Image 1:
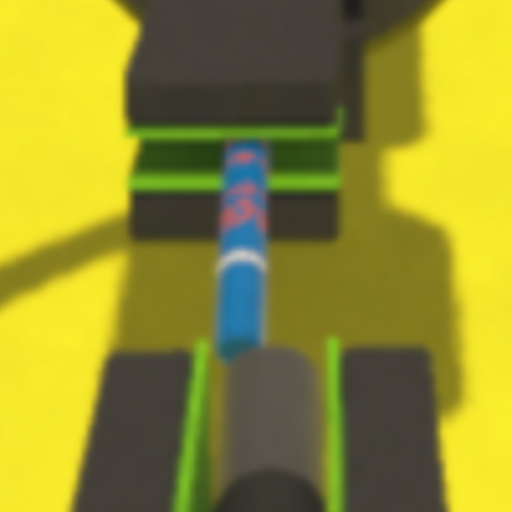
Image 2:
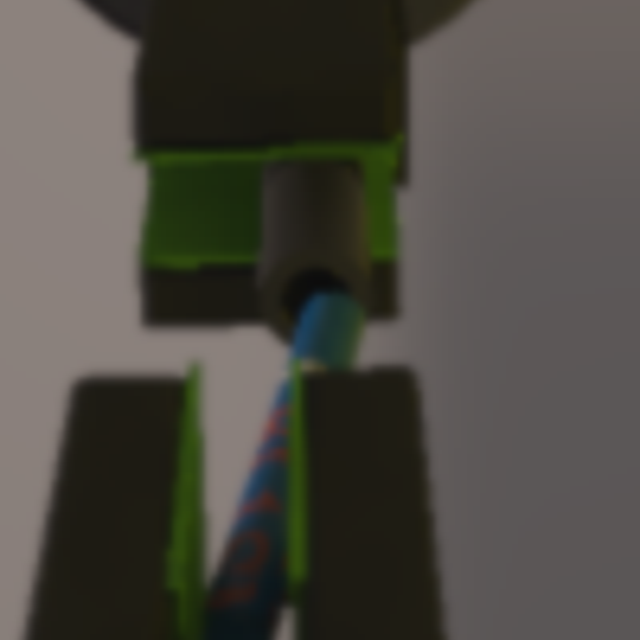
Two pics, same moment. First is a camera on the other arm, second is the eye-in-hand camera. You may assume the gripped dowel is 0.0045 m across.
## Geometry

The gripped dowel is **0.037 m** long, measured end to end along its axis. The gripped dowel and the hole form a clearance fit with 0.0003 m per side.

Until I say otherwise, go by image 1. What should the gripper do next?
Swing the gripped dowel's back end 10 deg away from the camera, pivoting on its tip. Move the gripped dowel 3 mm right and 1 mm toward the camera. Then push it straight in.
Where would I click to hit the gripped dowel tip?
(239,353)
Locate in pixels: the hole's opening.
(271,391)
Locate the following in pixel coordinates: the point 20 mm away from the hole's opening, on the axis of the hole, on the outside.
(271,271)
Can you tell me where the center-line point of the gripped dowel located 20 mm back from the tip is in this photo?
(244,213)
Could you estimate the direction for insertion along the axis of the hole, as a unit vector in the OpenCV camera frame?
[0.05, 0.25, -0.97]
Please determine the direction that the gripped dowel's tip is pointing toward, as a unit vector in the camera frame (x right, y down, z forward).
[0.04, 0.41, -0.91]
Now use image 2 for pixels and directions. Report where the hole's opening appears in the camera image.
(316,300)
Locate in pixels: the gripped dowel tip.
(335,318)
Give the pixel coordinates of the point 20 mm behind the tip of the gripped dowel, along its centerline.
(286,475)
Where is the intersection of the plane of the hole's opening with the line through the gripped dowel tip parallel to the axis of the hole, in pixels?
(333,265)
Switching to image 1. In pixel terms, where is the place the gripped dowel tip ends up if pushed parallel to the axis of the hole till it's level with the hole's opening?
(237,407)
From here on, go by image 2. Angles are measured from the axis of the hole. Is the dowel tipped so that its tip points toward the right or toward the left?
Its tip points toward the right.
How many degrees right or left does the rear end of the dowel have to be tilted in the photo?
10° right.
